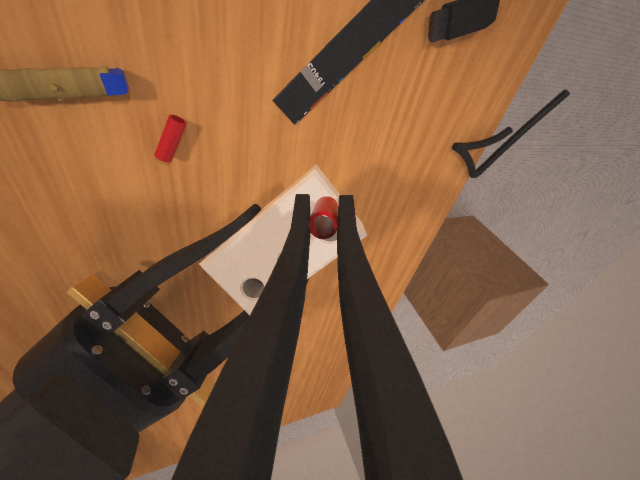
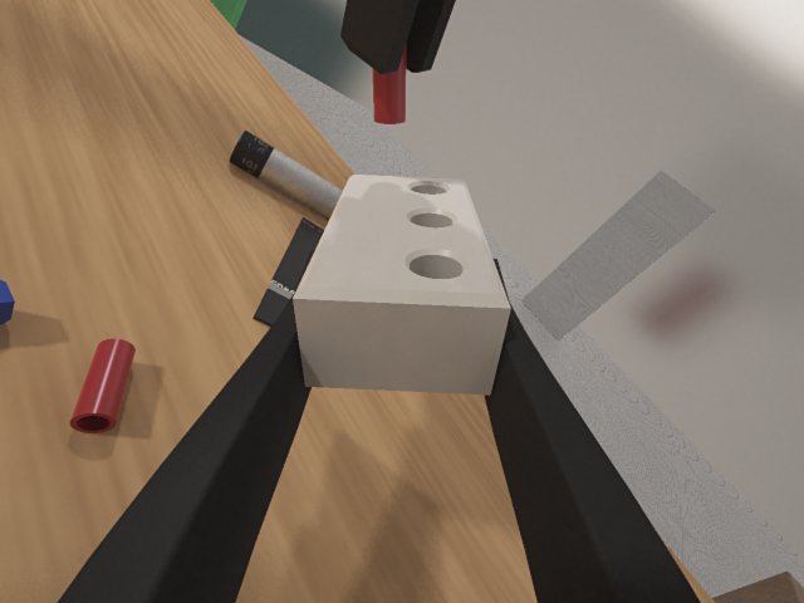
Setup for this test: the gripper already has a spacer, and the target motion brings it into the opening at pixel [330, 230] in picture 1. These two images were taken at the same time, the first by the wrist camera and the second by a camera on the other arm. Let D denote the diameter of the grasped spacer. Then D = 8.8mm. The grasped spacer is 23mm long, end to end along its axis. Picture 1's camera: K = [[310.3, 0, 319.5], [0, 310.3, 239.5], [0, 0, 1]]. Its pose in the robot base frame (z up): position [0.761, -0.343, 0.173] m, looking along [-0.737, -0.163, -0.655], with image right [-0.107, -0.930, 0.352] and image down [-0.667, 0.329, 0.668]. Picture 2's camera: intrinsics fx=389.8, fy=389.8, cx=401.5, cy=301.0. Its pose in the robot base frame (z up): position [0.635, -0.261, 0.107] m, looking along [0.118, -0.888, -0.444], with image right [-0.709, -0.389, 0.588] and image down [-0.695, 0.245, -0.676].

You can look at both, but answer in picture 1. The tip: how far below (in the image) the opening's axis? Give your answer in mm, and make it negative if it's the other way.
-13.7
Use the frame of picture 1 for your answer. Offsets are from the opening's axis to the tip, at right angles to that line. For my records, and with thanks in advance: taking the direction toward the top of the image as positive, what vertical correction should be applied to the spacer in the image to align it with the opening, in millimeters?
-13.7 mm
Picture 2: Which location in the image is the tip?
(389, 120)
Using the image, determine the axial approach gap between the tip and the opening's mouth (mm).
15.9
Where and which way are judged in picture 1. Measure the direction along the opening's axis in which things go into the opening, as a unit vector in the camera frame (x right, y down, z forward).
[0.02, -0.32, 0.95]
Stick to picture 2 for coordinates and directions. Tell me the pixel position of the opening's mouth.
(428, 187)
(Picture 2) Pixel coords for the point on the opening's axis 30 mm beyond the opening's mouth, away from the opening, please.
(438, 65)
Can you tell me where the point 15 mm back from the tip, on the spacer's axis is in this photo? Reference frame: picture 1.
(324, 218)
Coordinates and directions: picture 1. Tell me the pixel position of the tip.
(326, 208)
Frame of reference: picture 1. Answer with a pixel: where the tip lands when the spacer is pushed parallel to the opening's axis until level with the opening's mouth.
(326, 199)
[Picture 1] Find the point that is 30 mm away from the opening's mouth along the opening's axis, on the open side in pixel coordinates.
(331, 257)
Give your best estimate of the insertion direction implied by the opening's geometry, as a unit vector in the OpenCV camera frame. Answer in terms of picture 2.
[-0.04, 0.83, 0.56]
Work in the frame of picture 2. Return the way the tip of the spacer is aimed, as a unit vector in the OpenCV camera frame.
[-0.01, 0.81, 0.59]
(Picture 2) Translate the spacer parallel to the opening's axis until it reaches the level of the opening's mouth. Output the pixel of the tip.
(388, 178)
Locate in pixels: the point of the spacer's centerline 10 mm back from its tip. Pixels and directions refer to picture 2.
(389, 79)
